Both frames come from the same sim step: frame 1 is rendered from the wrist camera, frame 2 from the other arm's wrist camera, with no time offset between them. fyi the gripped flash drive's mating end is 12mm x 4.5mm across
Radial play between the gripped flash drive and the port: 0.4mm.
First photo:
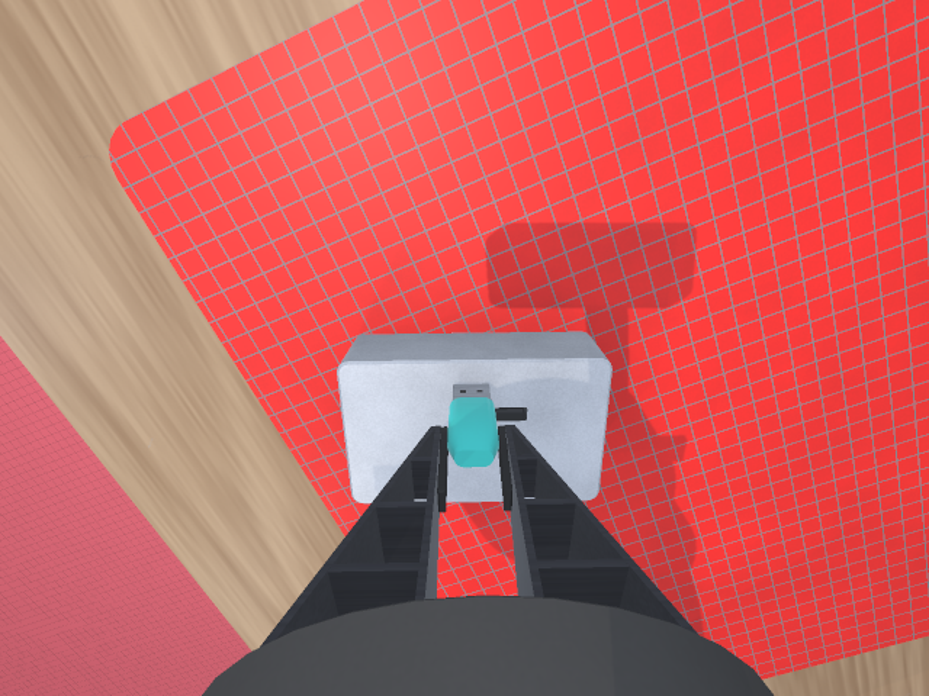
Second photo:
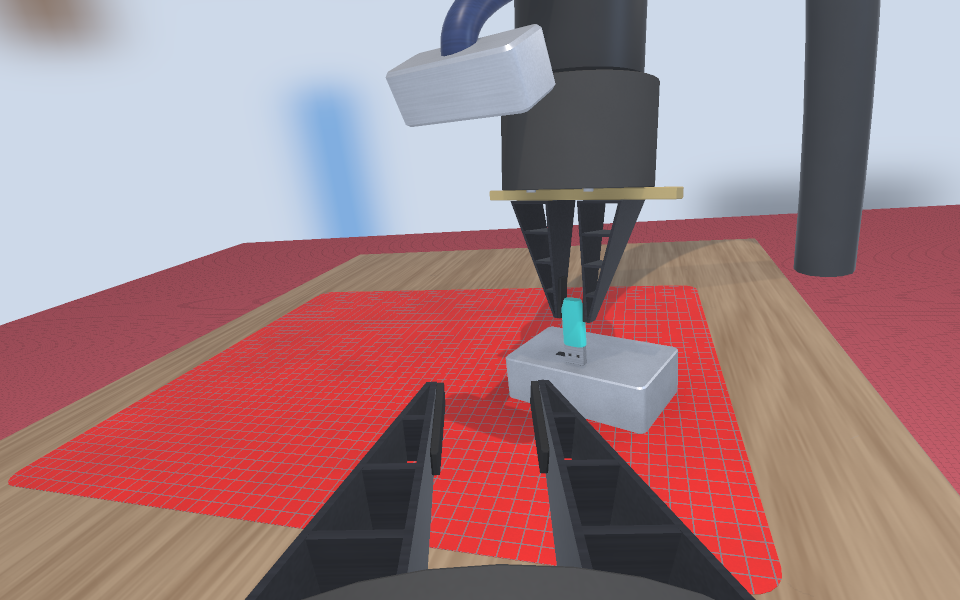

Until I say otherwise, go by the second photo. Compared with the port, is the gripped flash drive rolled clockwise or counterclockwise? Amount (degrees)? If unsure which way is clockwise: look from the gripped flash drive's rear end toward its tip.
Counterclockwise, 0.3 degrees
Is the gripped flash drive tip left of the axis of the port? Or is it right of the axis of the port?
Right
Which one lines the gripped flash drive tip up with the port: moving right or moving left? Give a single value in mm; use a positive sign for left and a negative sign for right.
+5.9
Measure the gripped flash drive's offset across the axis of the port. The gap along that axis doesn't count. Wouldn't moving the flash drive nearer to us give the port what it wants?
No
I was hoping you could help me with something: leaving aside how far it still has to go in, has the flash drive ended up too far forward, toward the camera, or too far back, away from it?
forward
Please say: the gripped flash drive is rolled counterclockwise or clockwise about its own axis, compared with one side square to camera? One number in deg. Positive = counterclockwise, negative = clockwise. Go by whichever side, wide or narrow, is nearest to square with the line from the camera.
-29.3
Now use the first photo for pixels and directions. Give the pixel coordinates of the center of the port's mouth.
(508, 414)
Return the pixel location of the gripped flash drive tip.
(471, 389)
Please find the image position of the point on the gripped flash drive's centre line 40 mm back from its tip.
(473, 458)
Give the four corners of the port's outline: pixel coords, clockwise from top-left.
(490, 407), (527, 407), (526, 420), (490, 421)
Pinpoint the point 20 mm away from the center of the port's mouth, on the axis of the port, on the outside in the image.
(514, 446)
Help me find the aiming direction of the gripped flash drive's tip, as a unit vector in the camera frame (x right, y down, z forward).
[-0.01, -0.36, 0.93]
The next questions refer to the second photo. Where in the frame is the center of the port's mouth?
(565, 354)
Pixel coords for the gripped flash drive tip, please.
(576, 362)
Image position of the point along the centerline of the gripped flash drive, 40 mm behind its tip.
(572, 299)
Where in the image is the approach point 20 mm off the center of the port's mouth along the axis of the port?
(564, 325)
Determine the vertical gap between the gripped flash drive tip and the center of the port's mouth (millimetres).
1.9 mm
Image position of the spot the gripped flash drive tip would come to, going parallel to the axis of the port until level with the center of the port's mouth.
(576, 365)
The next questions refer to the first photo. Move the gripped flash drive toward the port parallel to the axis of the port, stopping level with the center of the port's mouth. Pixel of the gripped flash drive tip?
(471, 387)
